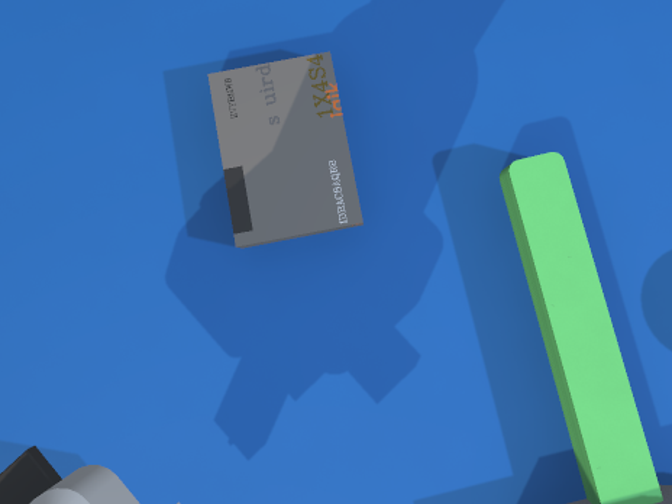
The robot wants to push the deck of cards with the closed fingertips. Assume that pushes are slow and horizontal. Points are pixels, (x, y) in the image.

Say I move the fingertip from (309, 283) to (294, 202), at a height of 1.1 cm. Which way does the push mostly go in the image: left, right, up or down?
up

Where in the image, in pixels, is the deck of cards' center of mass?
(286, 150)

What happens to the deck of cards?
It slides along with almost no turn.
